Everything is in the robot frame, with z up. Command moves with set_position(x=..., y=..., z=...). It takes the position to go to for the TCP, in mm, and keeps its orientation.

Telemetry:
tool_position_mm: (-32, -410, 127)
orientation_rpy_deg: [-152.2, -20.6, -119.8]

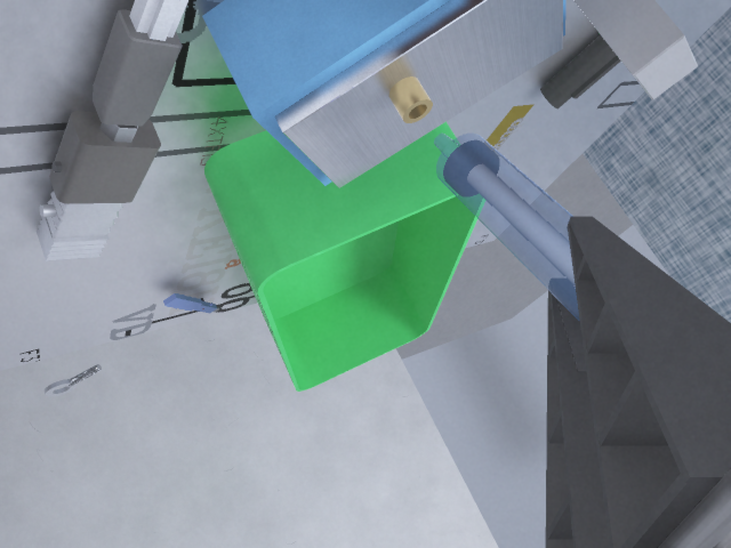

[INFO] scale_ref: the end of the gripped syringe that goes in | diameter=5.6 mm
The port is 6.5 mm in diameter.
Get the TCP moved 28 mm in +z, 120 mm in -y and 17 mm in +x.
set_position(x=-15, y=-530, z=155)
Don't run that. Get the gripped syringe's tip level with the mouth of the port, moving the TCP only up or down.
set_position(x=-32, y=-410, z=115)
